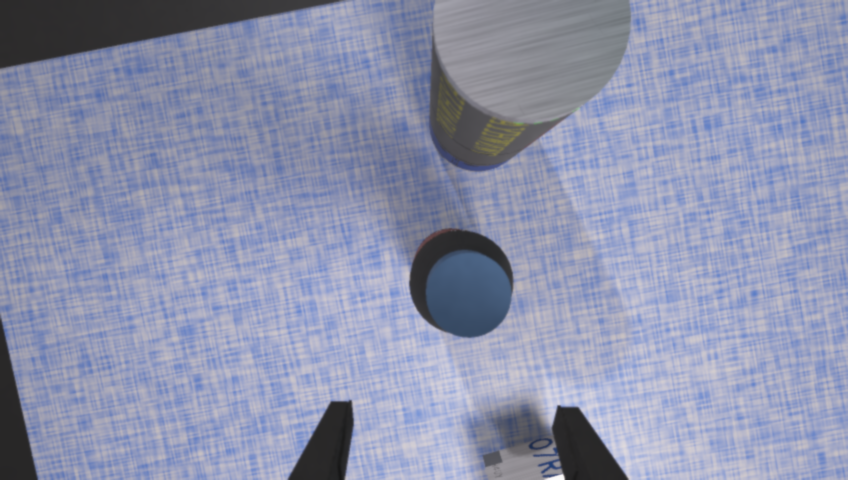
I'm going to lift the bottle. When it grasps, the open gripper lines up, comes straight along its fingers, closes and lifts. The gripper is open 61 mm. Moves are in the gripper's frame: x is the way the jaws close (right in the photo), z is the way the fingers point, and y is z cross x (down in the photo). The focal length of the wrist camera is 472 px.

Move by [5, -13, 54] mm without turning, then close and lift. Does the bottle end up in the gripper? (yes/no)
yes

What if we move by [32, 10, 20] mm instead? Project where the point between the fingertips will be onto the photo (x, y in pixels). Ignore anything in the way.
[540, 385]

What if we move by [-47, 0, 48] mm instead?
[328, 307]

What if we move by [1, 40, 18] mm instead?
[449, 442]

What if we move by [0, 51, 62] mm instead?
[442, 372]
